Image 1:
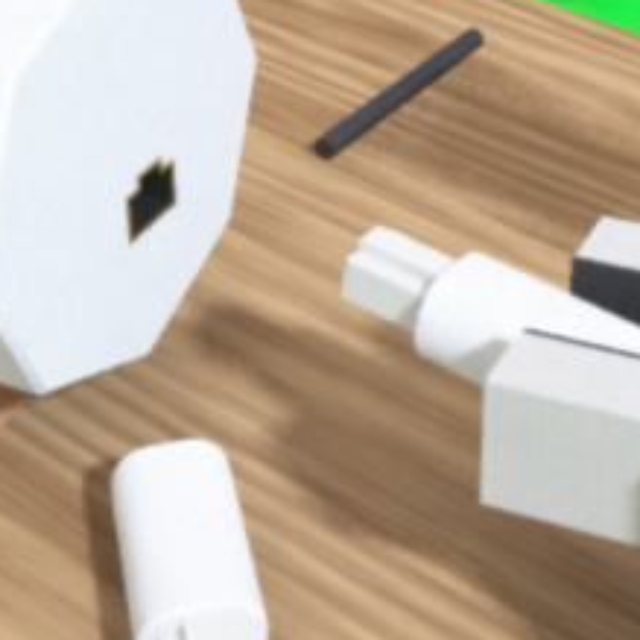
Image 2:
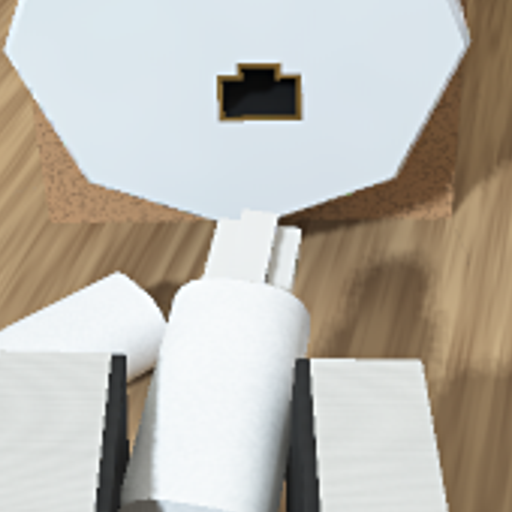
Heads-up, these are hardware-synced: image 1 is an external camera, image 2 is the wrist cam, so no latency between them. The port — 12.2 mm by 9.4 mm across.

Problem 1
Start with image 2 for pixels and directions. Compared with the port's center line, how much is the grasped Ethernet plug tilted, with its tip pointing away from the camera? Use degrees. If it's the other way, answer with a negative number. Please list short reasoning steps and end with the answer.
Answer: If it were straight, the grasped Ethernet plug would be seen about 37° from end-on
It's seen about 44° from end-on
Its back end leans 44 - 37 = 7° away from the camera, so its tip points toward the camera
Final answer: -7
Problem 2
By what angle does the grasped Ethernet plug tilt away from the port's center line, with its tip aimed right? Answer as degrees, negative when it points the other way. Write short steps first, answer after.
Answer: Tip at [259, 239]
30 mm back along its center line: [222, 403]
If it were straight, that would be at [254, 389]
The difference has a component of 31.8 px left
At about 8.13 px/mm, that's 31.8 / 8.13 = 3.9 mm
Its back end leans asin(3.9 / 30) = 7° that way, so its tip points right
Final answer: +7
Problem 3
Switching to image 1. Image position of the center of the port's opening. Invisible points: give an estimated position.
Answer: [151, 201]
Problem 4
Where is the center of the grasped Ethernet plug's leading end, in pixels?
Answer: [364, 261]
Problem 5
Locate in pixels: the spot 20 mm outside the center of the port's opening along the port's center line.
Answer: [260, 232]
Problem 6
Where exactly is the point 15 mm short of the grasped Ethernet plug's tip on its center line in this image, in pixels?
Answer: [446, 301]
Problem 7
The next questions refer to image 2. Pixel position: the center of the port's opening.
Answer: [259, 97]
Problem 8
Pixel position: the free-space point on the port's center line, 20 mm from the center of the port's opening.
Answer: [257, 165]
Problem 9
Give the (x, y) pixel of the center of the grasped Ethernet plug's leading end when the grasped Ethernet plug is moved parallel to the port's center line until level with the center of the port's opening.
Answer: [264, 101]
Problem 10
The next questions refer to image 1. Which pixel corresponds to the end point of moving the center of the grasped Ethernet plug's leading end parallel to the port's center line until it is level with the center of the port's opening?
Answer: [154, 202]
